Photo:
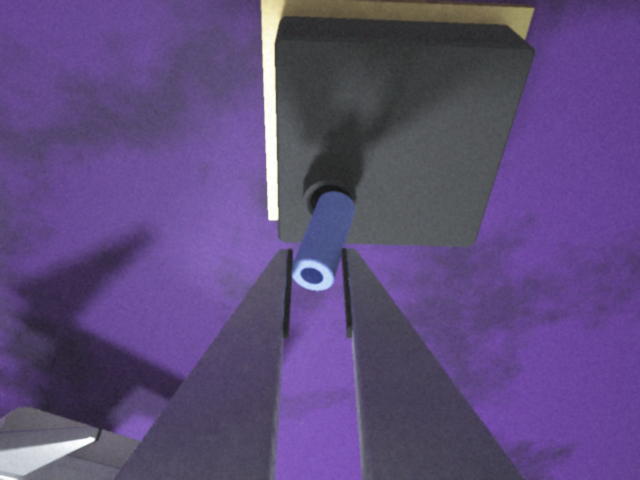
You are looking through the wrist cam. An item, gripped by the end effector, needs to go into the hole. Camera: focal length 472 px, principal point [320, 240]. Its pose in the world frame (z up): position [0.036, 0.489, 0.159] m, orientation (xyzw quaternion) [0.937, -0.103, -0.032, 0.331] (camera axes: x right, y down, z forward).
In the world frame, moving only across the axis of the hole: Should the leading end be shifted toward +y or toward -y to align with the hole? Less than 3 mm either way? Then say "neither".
neither

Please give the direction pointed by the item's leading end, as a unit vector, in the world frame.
[0.26, 0.02, -0.97]

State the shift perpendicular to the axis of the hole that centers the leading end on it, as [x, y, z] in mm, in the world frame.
[-2.1, -0.4, 0.0]

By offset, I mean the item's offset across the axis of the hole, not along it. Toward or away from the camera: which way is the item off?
Toward the camera

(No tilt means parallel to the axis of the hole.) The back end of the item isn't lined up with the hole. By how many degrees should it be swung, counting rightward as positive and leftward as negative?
+15°

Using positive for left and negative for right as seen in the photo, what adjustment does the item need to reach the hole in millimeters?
+2.0 mm

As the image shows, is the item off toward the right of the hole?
Yes

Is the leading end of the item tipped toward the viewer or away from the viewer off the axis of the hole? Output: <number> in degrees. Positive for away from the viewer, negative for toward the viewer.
-3

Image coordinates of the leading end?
[336, 207]

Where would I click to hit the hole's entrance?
[329, 203]

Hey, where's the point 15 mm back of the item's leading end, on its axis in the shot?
[324, 239]

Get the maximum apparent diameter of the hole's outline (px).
39 px

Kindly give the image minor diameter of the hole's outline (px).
32 px

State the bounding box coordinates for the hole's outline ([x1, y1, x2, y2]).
[310, 186, 349, 219]

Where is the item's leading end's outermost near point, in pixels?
[335, 191]

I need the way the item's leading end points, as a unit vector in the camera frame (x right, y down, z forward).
[0.24, -0.66, 0.71]

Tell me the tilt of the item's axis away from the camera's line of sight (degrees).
40 degrees

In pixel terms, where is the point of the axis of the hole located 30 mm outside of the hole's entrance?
[332, 267]

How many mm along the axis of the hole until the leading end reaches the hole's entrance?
3.3 mm

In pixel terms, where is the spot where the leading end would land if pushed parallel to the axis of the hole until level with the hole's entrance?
[335, 201]

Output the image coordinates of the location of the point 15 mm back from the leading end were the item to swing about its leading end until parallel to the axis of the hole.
[338, 237]
